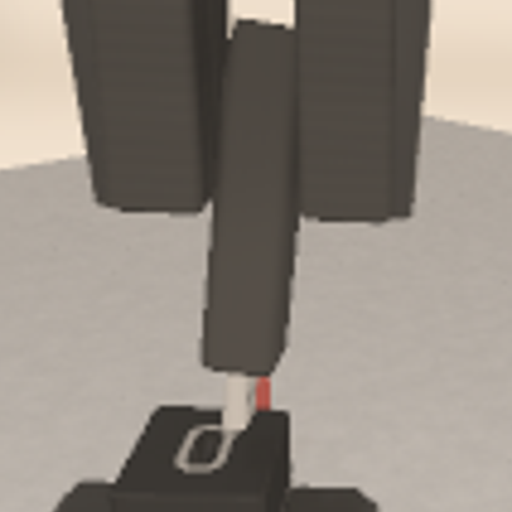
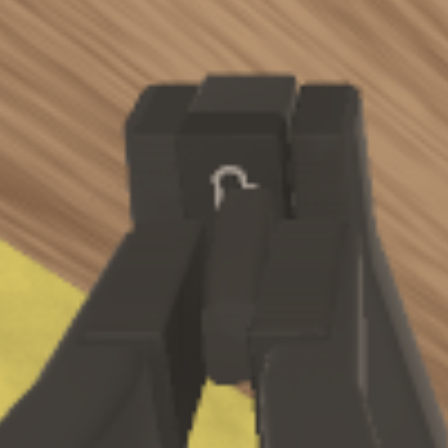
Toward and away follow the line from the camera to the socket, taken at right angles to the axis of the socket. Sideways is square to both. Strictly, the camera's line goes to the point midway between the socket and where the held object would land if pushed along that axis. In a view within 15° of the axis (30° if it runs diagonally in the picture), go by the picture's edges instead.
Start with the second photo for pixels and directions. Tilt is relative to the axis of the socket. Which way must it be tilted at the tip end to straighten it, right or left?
right

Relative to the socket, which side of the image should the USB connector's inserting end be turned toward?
Right

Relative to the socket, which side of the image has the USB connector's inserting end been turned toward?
Left

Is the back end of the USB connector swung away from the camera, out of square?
No

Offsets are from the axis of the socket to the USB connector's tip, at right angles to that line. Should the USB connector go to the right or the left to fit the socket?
It should go to the left.
